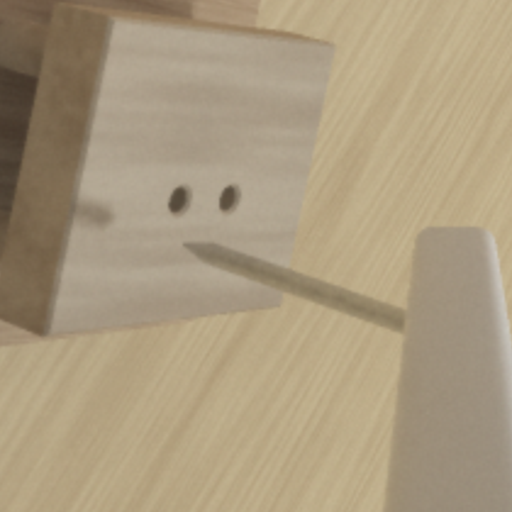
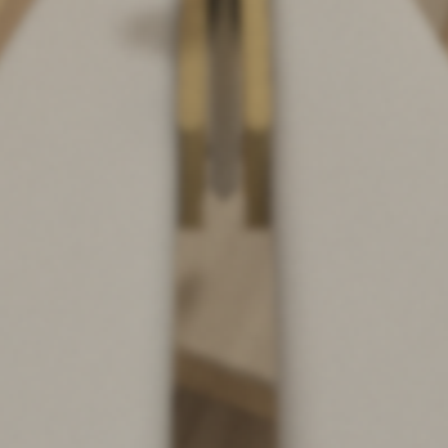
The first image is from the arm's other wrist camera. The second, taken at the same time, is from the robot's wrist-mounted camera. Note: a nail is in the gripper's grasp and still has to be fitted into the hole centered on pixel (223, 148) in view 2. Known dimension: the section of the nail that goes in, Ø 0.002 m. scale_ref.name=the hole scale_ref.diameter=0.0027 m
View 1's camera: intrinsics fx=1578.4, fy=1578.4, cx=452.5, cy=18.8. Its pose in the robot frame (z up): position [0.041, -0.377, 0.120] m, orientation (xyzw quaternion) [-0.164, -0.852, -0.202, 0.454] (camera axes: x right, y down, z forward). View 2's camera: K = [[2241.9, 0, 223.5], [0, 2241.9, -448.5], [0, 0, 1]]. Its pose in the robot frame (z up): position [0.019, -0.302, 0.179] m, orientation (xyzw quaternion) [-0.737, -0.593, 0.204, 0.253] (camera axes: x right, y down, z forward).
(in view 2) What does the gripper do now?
Shift the nail 6.6 mm away from the viewer. Then slide it straight in.
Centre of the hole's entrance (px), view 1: [180, 200]
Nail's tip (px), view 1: [184, 244]
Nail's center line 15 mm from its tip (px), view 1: [313, 289]
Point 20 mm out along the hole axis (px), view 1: [345, 256]
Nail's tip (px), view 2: [224, 202]
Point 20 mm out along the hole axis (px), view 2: [223, 24]
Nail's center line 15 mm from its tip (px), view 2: [224, 110]
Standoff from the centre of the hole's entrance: 6.4 mm
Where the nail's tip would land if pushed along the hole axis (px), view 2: [224, 236]
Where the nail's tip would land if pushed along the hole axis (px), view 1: [133, 226]
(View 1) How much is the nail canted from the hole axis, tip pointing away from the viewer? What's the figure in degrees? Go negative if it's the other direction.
0
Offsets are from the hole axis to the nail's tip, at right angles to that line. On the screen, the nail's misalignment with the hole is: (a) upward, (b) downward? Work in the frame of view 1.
(b) downward
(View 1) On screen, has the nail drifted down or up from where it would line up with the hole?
Down
